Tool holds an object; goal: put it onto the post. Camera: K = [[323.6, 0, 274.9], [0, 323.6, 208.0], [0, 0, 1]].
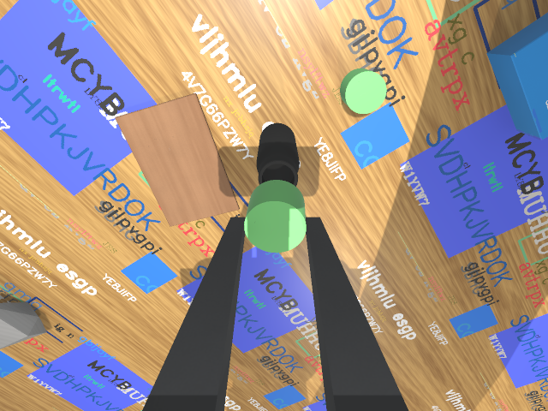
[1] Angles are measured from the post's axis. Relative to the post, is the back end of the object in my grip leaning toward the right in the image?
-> No

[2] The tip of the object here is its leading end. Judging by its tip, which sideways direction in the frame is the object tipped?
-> Right

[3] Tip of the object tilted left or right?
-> Right
